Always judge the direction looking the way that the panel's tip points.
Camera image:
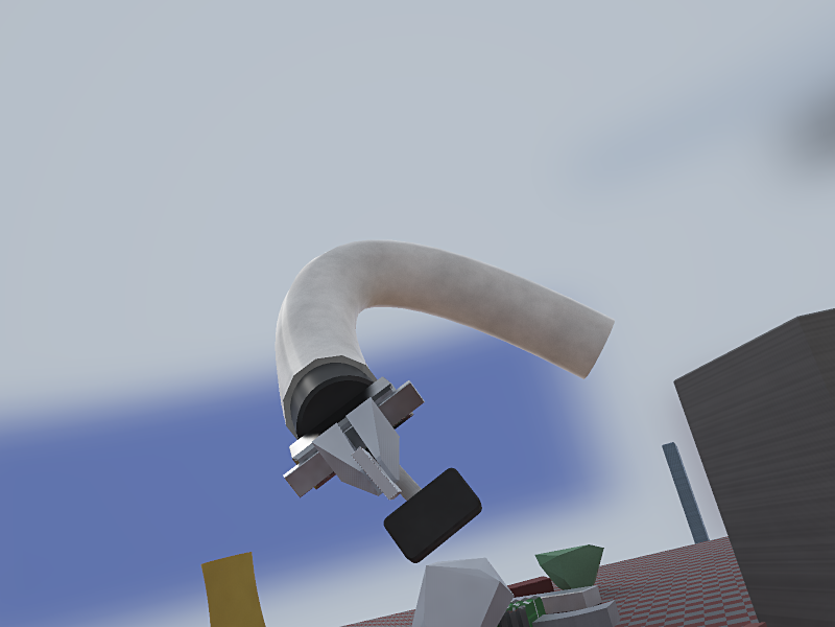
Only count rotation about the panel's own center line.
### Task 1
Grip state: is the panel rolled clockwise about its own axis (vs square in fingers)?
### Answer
yes
